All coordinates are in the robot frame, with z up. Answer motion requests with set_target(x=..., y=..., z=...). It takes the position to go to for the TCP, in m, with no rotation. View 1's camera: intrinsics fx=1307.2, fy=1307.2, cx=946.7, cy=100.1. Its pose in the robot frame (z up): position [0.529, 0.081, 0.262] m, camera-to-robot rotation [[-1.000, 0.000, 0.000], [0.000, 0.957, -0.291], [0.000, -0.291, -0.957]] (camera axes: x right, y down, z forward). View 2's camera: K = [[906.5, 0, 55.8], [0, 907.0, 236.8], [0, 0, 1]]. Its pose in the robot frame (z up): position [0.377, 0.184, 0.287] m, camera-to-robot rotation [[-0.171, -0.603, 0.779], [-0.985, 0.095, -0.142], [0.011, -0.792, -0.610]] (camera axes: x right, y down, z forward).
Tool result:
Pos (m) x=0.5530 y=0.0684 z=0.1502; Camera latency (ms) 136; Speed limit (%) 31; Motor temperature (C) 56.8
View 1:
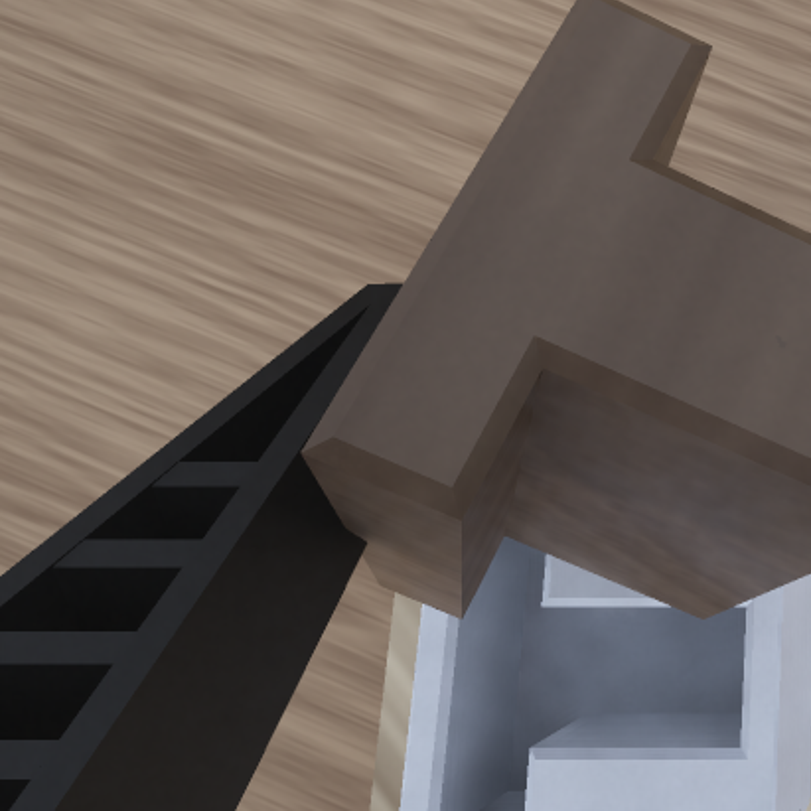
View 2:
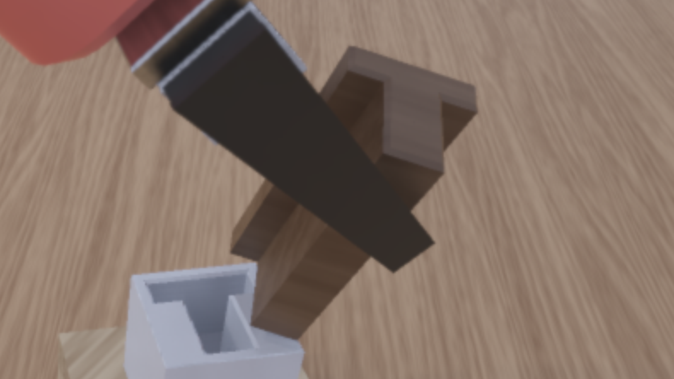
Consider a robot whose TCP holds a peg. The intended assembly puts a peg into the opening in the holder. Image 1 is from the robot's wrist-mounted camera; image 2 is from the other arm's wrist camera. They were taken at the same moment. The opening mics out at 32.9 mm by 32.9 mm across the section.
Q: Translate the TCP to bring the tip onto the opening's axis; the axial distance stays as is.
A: set_target(x=0.5529, y=0.0875, z=0.1502)

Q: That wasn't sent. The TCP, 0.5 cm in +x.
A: set_target(x=0.5580, y=0.0684, z=0.1502)
